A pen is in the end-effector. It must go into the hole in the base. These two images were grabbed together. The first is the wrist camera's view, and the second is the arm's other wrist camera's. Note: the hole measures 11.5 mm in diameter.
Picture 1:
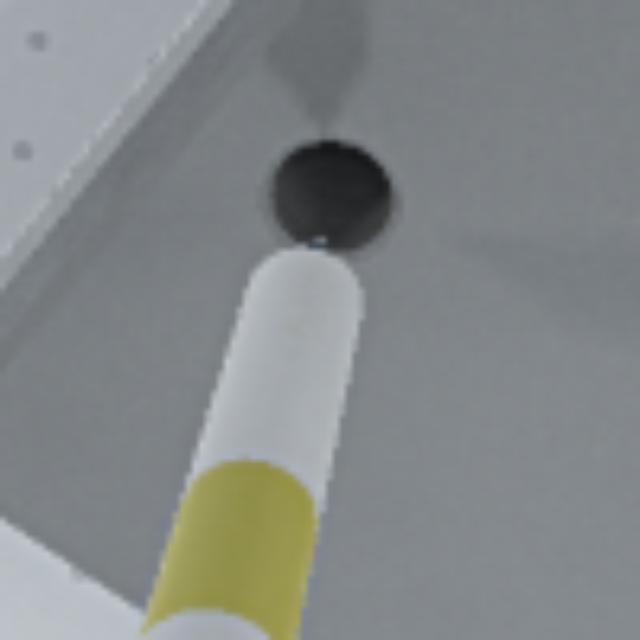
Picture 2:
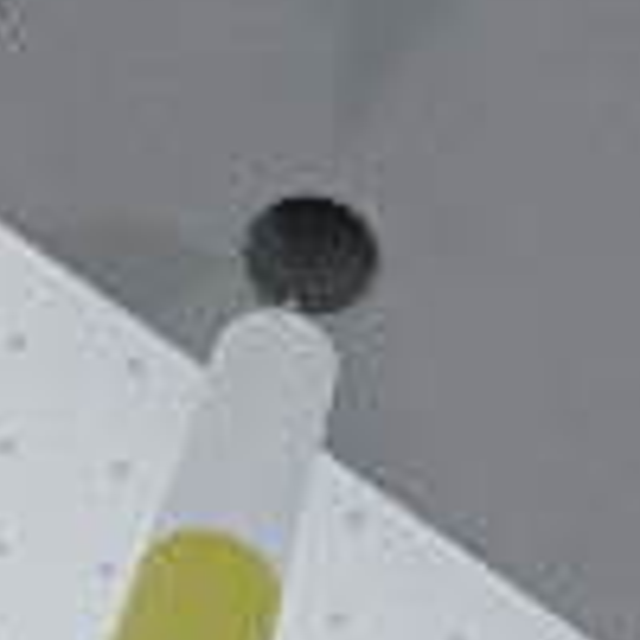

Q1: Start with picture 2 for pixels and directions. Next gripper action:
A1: It's lined up and straight, so push it straight in.
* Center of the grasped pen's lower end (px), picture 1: [319, 242]
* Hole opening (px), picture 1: [330, 201]
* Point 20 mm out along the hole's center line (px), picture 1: [307, 293]
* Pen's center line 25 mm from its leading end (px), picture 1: [286, 372]
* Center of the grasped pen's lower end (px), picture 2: [292, 305]
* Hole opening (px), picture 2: [309, 260]
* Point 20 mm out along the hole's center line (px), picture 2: [281, 355]
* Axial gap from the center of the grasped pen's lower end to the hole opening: 10.0 mm
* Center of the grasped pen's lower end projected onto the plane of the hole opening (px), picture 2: [305, 260]
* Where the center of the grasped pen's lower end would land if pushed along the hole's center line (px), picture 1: [330, 198]
